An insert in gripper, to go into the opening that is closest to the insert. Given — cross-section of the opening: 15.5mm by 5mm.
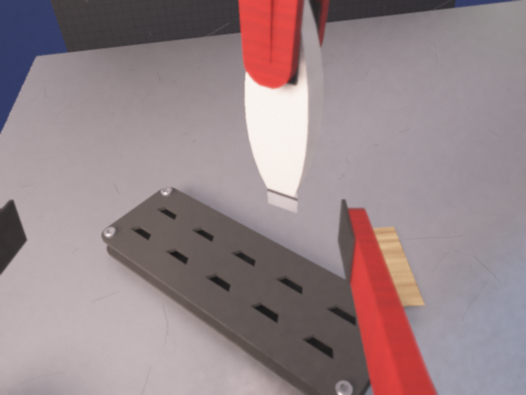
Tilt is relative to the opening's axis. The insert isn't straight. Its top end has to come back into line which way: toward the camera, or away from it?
away
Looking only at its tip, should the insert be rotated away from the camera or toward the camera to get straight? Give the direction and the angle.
Toward the camera, 3°
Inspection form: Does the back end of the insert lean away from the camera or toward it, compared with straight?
The back end leans 3° toward the camera.
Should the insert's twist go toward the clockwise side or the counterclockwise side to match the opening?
clockwise
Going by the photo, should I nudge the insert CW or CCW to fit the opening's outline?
Nudge it 10° CW.
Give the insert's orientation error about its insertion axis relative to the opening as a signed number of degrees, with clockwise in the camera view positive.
-10°
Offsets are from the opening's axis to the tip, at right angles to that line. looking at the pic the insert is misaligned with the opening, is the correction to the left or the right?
to the right
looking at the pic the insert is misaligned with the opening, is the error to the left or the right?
to the left
